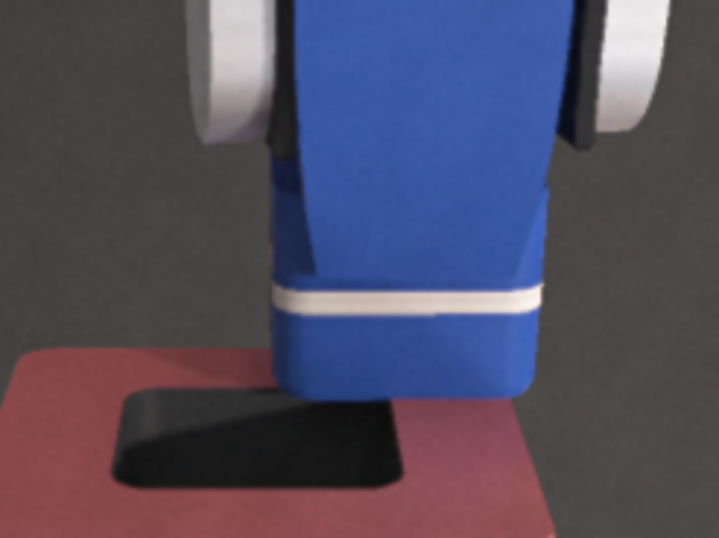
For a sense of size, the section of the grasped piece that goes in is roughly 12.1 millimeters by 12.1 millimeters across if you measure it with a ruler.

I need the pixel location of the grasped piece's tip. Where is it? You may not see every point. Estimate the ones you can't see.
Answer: (395, 358)

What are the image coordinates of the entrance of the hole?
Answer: (257, 435)

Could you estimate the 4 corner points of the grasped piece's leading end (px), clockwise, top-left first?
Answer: (274, 321), (498, 320), (530, 398), (280, 400)

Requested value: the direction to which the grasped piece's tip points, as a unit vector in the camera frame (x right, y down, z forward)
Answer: [0.00, 0.87, 0.49]

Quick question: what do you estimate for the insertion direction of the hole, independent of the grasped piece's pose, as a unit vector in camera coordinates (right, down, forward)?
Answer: [0.00, 0.87, 0.49]

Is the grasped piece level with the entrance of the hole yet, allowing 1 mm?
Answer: Yes

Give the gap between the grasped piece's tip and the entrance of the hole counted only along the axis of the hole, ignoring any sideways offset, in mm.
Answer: 0

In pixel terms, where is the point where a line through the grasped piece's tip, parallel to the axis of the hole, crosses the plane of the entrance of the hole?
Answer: (395, 361)

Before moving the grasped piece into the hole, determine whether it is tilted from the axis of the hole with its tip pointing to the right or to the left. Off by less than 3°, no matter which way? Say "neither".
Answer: neither

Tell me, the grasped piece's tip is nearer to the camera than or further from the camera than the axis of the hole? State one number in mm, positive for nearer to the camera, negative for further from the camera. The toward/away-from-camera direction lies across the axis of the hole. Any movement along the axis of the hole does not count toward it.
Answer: -10

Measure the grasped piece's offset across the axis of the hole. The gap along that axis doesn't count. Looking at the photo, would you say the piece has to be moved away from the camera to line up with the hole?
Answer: No

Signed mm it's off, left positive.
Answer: -6 mm

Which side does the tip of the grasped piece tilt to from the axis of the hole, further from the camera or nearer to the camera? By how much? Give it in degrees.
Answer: 0°
